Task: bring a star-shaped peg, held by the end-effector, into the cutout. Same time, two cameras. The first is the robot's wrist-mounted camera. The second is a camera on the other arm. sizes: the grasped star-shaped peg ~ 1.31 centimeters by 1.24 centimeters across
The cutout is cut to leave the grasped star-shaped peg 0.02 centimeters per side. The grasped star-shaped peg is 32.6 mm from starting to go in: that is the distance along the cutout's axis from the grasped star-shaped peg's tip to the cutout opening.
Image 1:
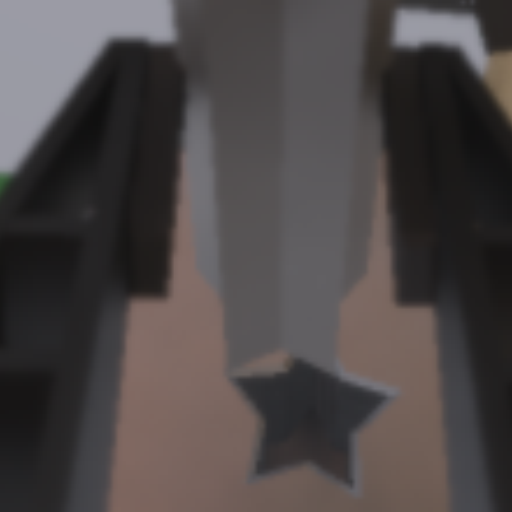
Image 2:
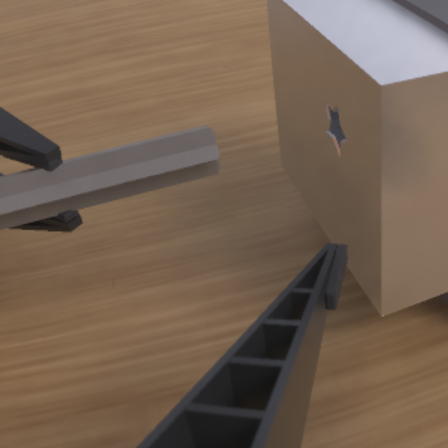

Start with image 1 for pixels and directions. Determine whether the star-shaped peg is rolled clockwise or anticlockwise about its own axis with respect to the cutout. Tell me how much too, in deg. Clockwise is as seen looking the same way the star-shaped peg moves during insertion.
Anticlockwise, 5°
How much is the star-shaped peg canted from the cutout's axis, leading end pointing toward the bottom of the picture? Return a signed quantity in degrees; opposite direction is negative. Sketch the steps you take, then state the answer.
Leading end at (281, 302)
50 mm back along its center line: (283, 53)
If it were straight, that would be at (283, 53)
The difference has a component of 0.0 px toward the top of the picture
At about 16.3 px/mm, that's 0.0 / 16.3 = 0.0 mm
Its rear end leans asin(0.0 / 50) = 0° that way
Answer: 0
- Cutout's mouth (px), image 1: (309, 410)
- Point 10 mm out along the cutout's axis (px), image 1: (311, 381)
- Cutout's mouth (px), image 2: (334, 127)
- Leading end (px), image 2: (215, 146)
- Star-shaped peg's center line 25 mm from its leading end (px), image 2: (120, 170)
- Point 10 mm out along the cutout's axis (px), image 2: (299, 135)
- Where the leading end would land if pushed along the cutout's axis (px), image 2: (334, 118)
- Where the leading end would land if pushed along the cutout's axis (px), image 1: (280, 408)
